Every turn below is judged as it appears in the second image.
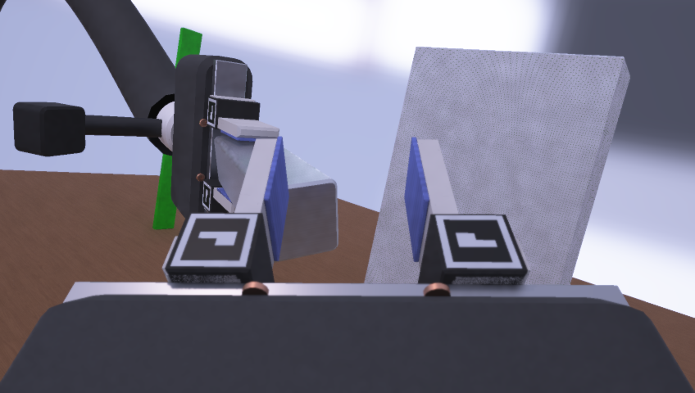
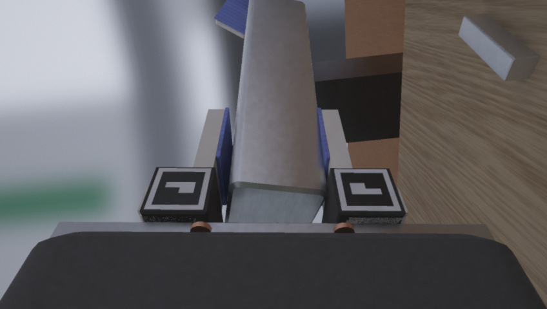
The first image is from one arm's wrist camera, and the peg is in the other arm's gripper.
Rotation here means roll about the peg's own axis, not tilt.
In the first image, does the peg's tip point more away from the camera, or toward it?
Toward
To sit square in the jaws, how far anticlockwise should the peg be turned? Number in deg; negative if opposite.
+9.7
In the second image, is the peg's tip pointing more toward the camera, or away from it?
Away
